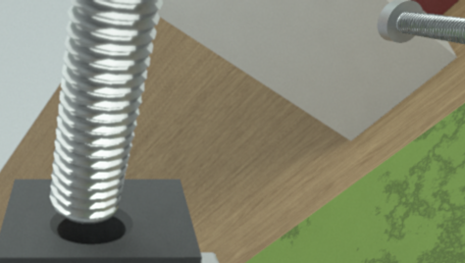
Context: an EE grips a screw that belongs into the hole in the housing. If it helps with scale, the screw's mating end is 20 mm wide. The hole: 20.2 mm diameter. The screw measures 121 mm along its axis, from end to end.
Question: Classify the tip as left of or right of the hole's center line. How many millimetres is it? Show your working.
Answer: Tip at (84, 201), hole at (91, 222)
Gap along the axis ≈ 8.0 mm
Pushed straight in, it lands at (84, 225)
Its miss has a component of 6.7 px left
Scale that way ≈ 3.45 px/mm
Offset = 6.7 / 3.45 = 1.9 mm
Final answer: left, 1.9 mm

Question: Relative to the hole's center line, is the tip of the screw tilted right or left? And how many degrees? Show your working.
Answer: Tip at (84, 201)
50 mm back along its center line: (110, 33)
If it were straight, that would be at (81, 14)
The difference has a component of 28.2 px right
At about 4.34 px/mm, that's 28.2 / 4.34 = 6.5 mm
Its tail end leans asin(6.5 / 50) = 7° that way, so its tip points left
Final answer: left, 7°

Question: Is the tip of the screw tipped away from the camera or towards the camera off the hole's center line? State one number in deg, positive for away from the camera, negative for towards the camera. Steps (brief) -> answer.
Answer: If it were straight, the screw would be seen about 62° from end-on
It's seen about 49° from end-on
Its tail end leans 62 - 49 = 13° towards the camera, so its tip points away from the camera
Final answer: 13
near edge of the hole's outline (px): (91, 240)
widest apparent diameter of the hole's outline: 69 px
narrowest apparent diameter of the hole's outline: 34 px
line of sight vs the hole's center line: 60°
